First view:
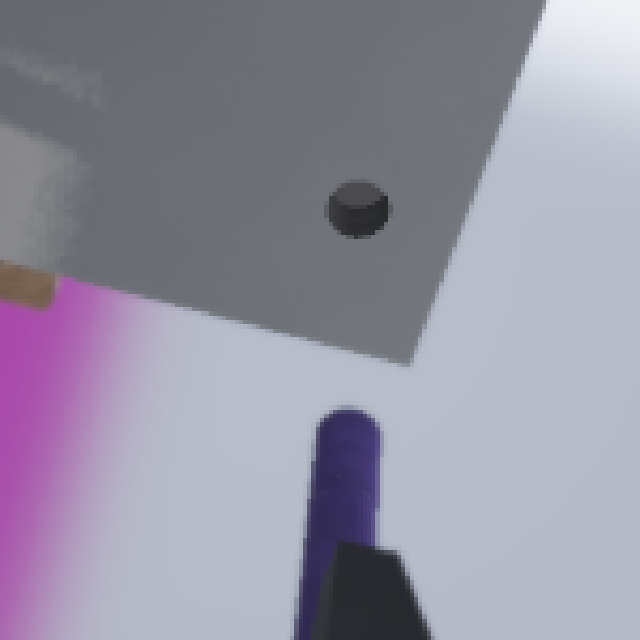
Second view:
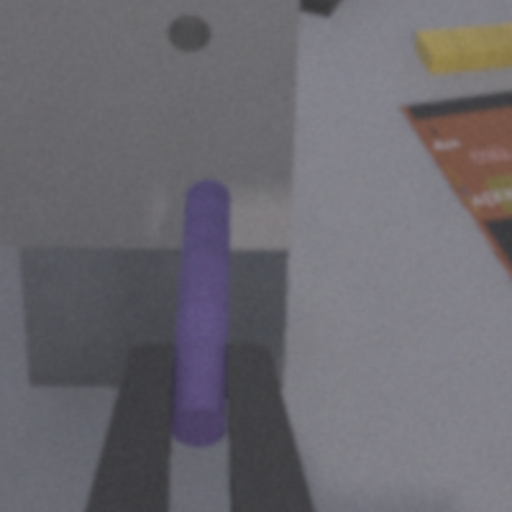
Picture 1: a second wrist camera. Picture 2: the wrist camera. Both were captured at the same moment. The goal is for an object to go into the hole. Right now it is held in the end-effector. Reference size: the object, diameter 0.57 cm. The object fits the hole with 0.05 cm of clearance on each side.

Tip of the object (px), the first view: (348, 436)
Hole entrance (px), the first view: (358, 209)
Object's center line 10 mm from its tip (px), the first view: (343, 502)
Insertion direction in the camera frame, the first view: [0.02, -0.47, 0.88]
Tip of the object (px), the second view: (208, 197)
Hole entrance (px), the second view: (189, 33)
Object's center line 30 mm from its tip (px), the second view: (198, 410)
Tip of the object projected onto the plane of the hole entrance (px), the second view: (210, 34)
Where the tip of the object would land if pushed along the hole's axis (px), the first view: (347, 236)
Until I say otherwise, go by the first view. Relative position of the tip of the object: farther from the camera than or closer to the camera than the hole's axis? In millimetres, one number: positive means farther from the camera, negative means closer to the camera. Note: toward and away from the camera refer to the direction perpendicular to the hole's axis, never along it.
+3.1
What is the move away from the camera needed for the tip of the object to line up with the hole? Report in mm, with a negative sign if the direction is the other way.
-3.1
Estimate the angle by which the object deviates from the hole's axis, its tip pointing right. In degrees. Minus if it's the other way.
+2
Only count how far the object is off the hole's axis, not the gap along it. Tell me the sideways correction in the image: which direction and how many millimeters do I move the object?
Right, 1.1 mm
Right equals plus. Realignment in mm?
1.1 mm
